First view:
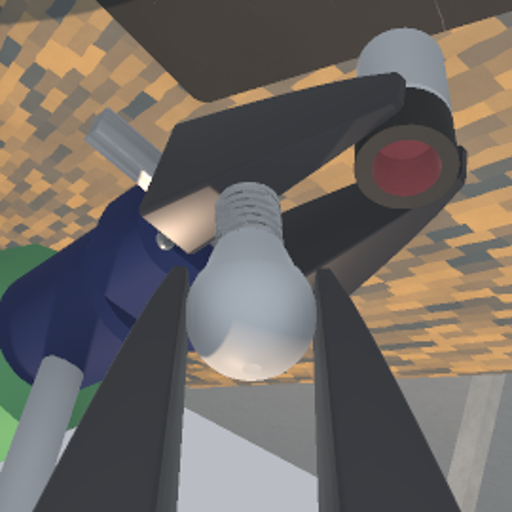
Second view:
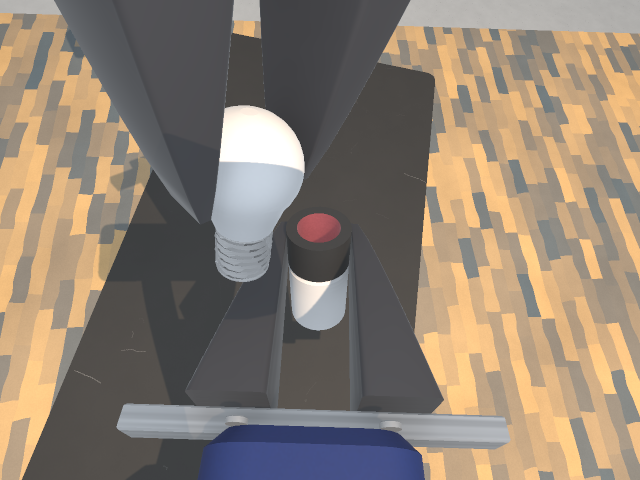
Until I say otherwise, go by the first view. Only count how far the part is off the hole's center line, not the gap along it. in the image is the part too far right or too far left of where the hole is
too far left
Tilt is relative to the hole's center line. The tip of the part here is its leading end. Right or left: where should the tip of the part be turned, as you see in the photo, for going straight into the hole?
right
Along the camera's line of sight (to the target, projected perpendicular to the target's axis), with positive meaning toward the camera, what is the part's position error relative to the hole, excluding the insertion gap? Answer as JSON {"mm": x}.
{"mm": -3.7}
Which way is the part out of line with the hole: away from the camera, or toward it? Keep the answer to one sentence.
It is out of line away from the camera.
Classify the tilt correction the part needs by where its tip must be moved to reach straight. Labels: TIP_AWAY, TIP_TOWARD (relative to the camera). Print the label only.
TIP_AWAY
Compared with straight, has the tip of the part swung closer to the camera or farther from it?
closer
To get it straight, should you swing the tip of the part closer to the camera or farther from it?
farther
